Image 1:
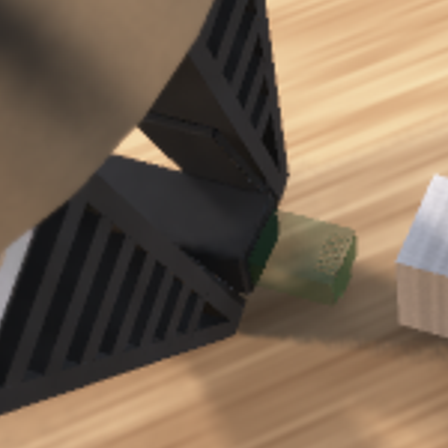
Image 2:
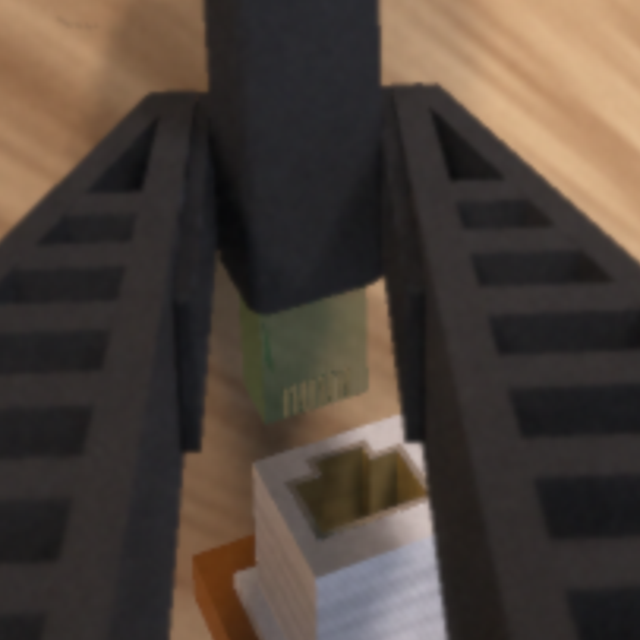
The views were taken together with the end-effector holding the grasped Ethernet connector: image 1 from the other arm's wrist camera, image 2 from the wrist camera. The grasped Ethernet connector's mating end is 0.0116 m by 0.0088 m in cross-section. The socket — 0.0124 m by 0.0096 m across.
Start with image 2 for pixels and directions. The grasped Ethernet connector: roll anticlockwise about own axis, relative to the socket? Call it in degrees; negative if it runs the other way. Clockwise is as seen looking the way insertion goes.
-1
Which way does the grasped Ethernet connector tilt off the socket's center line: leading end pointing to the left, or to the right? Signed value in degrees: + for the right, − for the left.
1
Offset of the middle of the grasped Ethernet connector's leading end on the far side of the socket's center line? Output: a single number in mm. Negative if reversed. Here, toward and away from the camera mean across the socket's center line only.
2
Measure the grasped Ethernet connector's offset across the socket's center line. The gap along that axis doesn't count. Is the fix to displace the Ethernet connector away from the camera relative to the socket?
No
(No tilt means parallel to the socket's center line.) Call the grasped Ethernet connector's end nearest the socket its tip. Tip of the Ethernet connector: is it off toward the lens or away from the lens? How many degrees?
Away from the lens, 2°
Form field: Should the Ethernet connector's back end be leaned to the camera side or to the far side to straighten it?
The back end should be leaned 2° to the far side.
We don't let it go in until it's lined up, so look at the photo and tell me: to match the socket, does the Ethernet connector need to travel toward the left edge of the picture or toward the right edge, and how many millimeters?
Toward the right edge, 6 mm
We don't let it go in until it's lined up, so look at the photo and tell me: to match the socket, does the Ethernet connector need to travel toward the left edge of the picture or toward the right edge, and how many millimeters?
Toward the right edge, 6 mm
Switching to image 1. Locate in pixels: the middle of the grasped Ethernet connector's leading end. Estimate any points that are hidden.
(345, 268)
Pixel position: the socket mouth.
(416, 250)
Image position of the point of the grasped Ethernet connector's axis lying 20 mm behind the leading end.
(235, 238)
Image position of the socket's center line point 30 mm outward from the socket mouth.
(249, 205)
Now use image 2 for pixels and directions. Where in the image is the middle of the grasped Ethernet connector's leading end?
(305, 389)
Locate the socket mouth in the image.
(361, 490)
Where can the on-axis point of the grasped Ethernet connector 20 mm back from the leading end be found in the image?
(299, 226)
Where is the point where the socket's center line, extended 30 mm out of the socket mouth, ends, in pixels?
(358, 243)
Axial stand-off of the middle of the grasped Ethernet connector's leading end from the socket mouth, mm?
11 mm
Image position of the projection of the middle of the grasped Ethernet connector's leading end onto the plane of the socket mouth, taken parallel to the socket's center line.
(308, 476)
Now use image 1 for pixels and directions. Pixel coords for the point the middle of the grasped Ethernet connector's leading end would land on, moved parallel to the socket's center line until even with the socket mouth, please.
(408, 286)
